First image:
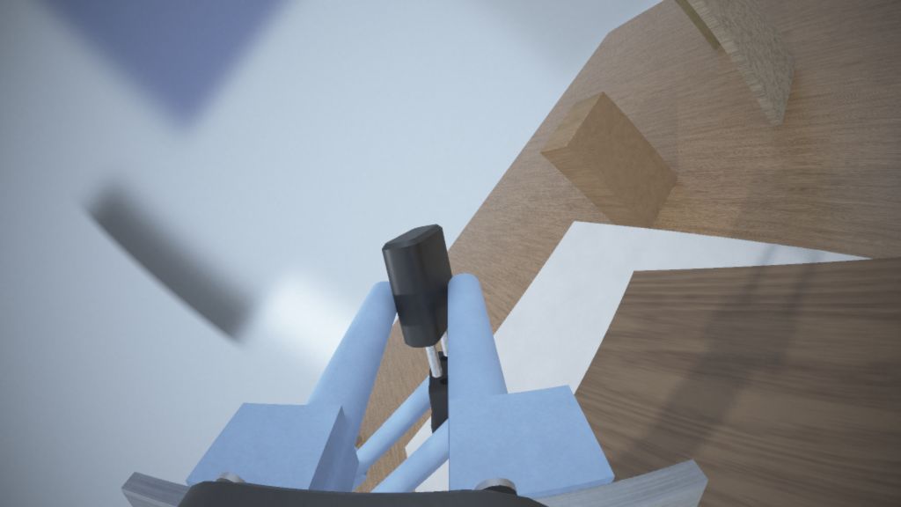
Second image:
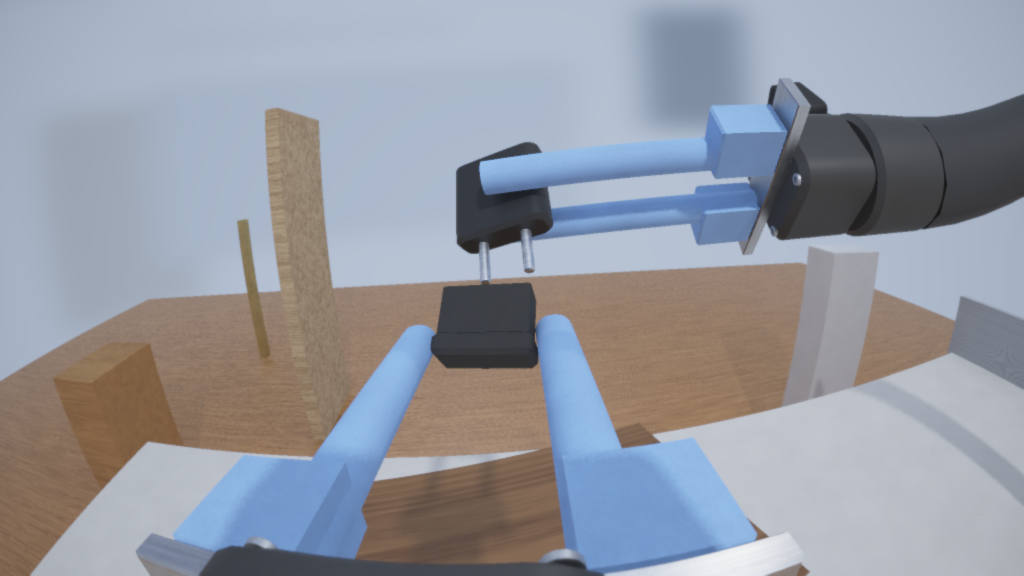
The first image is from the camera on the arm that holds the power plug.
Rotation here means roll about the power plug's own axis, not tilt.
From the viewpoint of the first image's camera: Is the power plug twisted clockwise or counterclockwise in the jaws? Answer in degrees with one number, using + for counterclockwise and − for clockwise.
-14.4

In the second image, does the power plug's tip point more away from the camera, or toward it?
Toward

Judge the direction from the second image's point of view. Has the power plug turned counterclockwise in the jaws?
Yes
